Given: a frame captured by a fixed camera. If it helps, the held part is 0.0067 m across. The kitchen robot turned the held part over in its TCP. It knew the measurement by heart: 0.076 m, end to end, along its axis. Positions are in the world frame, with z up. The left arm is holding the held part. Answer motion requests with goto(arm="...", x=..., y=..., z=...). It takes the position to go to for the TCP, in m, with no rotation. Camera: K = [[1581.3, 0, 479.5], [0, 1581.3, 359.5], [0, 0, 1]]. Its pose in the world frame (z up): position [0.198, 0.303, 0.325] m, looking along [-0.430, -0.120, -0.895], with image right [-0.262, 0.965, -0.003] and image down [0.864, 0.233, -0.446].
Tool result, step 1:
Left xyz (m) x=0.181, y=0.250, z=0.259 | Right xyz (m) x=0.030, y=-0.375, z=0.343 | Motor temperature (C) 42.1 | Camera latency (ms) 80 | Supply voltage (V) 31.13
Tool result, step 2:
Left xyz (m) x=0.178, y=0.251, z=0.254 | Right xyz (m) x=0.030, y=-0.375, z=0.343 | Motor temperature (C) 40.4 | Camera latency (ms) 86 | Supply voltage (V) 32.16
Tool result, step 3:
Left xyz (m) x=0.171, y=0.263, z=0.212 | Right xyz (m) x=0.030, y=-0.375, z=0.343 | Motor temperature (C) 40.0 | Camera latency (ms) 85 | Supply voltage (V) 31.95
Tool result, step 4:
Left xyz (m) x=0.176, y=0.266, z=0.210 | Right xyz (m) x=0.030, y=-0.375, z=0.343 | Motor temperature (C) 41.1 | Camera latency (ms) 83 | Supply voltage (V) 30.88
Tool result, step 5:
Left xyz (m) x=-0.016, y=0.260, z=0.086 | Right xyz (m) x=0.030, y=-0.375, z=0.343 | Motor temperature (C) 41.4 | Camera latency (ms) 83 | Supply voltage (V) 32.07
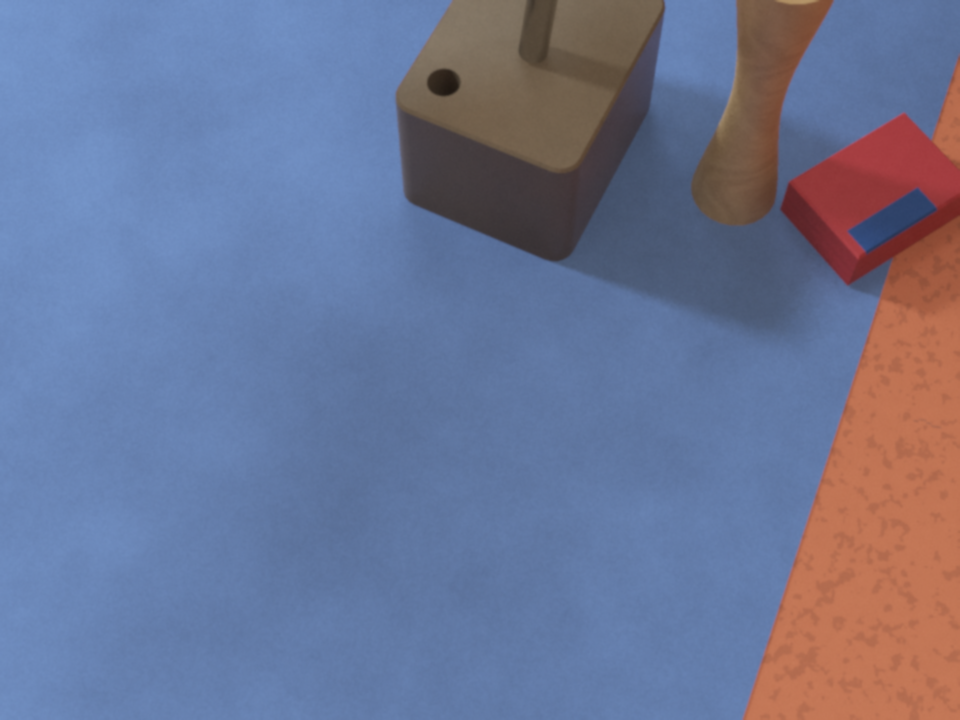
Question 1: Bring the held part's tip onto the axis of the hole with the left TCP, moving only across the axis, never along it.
goto(arm="left", x=-0.003, y=0.243, z=0.086)
